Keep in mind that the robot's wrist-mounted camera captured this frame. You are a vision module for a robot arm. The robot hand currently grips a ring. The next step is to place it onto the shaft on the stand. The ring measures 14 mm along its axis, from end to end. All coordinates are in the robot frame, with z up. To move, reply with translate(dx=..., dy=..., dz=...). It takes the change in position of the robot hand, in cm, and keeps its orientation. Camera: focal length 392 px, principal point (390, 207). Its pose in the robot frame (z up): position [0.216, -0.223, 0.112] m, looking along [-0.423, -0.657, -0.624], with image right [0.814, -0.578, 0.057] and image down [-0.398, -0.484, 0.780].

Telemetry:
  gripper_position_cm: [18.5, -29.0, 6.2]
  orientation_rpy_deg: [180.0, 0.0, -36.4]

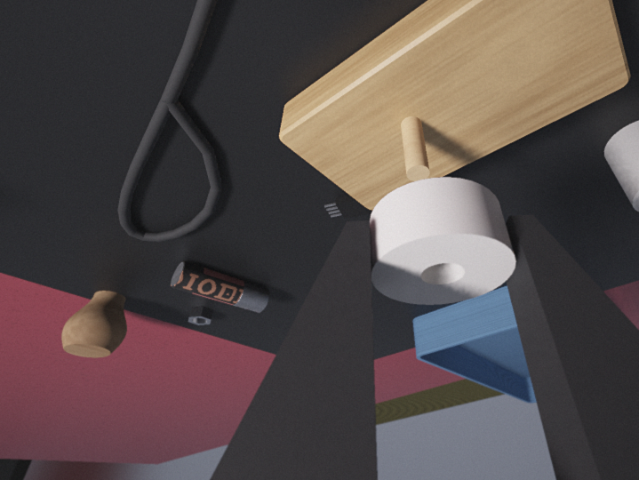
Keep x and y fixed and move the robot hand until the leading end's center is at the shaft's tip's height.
translate(dx=0.0, dy=0.0, dz=-2.0)

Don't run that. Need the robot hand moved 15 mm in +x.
translate(dx=1.5, dy=0.0, dz=0.0)
